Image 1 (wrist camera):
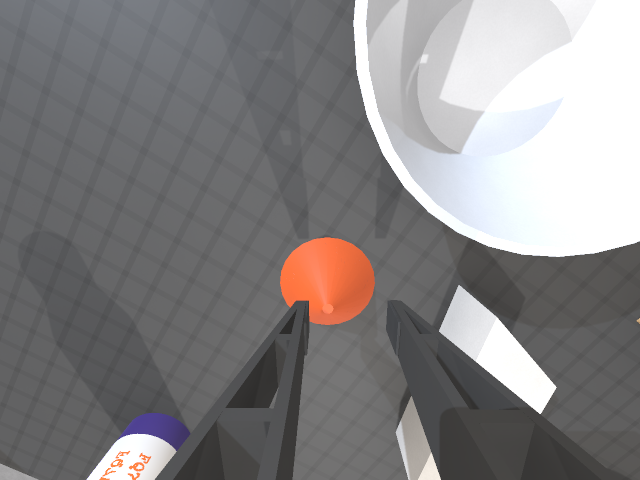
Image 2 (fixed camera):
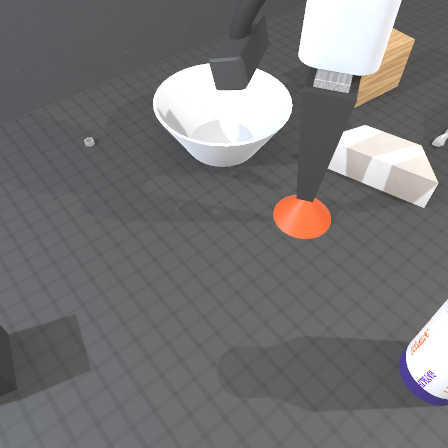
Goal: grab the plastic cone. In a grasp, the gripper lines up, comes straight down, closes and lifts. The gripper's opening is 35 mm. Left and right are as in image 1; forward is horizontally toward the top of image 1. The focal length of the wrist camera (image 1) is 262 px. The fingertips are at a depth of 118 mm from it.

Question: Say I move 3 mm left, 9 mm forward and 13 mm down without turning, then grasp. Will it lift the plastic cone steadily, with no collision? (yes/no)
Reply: no

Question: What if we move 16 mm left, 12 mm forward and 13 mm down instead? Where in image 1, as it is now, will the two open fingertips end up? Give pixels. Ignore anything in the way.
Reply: [278, 278] and [349, 278]

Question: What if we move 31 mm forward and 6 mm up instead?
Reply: [307, 254] and [395, 254]

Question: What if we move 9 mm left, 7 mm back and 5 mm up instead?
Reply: [289, 336] and [368, 336]

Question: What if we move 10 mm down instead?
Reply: [310, 304] and [381, 304]

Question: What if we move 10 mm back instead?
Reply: [309, 333] and [385, 333]

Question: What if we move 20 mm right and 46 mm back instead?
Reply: [349, 398] and [420, 399]
